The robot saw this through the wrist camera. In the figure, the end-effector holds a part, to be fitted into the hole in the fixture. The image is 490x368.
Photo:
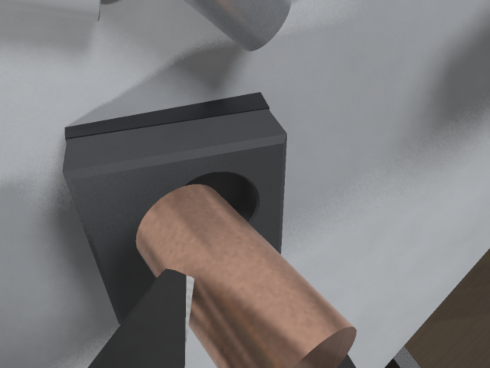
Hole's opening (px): [215, 209]
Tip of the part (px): [181, 225]
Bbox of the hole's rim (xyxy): [171, 173, 257, 242]
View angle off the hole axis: 42°
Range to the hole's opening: 12.5 cm
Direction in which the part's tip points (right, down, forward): [-0.60, -0.53, 0.61]
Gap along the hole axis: 14.5 mm
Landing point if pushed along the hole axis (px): [174, 193]
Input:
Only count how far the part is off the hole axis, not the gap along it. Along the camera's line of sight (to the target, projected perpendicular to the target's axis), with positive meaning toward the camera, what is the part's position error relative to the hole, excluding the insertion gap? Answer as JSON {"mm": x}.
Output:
{"mm": 11.2}
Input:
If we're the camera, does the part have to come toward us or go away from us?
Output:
away from us
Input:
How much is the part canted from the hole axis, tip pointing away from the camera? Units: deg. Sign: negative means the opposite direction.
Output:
-7
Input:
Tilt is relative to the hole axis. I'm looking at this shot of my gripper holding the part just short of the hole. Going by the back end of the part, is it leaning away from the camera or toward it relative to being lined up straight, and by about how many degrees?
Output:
Away from the camera, 7°
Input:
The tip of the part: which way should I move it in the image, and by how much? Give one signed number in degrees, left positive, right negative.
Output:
-20°
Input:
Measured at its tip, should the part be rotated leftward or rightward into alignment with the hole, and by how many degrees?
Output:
Rightward, 20°
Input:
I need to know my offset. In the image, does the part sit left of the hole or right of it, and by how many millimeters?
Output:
Left of it, 10.7 mm
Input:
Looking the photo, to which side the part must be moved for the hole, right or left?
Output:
Right
